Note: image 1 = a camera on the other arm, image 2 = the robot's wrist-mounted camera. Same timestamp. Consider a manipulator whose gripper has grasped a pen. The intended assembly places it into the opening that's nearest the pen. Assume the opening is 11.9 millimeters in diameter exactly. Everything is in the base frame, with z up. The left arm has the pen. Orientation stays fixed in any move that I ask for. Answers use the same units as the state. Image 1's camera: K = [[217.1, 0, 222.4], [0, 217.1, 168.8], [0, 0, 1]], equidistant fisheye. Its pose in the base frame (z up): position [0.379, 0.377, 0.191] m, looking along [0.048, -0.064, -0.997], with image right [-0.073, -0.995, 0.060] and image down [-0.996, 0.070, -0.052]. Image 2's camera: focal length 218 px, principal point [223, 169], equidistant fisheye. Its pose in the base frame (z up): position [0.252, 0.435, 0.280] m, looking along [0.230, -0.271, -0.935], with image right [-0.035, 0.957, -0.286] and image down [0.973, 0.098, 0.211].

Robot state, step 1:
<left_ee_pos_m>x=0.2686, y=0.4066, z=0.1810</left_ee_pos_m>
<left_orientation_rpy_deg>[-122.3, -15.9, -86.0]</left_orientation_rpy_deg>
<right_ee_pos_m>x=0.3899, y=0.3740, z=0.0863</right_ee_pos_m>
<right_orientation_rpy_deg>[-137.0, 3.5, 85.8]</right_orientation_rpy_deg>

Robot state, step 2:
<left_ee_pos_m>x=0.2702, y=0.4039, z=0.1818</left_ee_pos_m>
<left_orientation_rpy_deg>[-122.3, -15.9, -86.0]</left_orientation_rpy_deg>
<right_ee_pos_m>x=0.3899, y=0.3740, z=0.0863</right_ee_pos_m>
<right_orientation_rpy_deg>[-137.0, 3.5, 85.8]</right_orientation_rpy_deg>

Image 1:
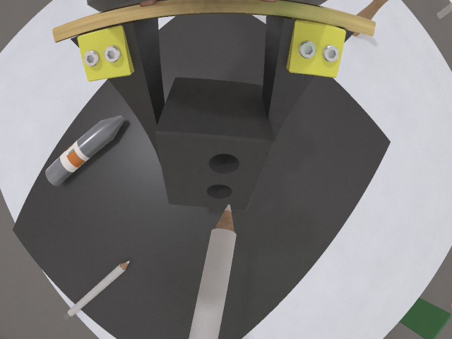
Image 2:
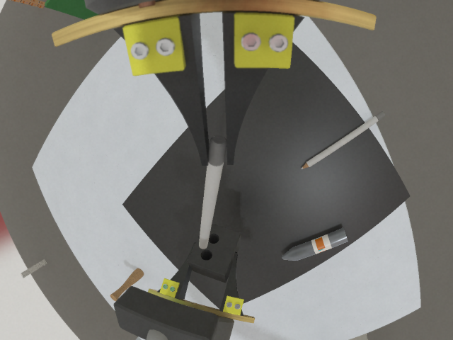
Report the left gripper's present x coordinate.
0.2702 m
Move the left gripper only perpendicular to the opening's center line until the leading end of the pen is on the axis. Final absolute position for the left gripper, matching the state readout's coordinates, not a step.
x=0.2702, y=0.4057, z=0.1815
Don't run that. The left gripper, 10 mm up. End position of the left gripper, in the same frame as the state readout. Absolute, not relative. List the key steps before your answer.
Now at x=0.2702, y=0.4039, z=0.1818
Move by x=0.0000, y=0.0000, z=0.0100
x: 0.2702 + 0.0000 = 0.2702
y: 0.4039 + 0.0000 = 0.4039
z: 0.1818 + 0.0100 = 0.1918
So: x=0.2702, y=0.4039, z=0.1918
